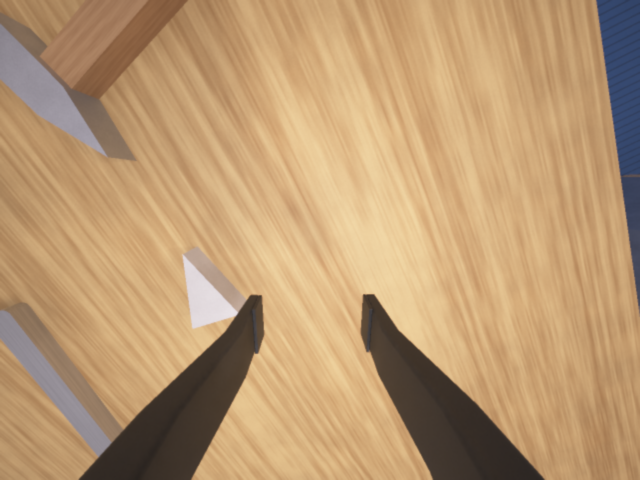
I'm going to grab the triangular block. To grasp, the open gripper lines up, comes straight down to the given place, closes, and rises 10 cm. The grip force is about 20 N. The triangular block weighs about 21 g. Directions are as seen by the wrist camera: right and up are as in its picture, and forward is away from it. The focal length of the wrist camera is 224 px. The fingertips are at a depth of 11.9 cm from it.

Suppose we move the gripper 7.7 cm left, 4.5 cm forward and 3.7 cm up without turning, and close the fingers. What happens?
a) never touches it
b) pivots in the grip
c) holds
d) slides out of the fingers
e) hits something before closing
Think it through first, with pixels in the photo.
Open fingertips: (172, 244) and (244, 244)
Their height above the table: 1.4 cm
Way in: clear.
The fingers overlap it by 0.7 cm from their tips.
Width at the pads: 0.4 cm
Once gripped, the pads press on it about 20° from head-on.
Weight: about 21 g
Center of mass: (211, 293), 3.4 cm horizontally from the middle of where it's gripped
The pads can hold that.
Answer: c
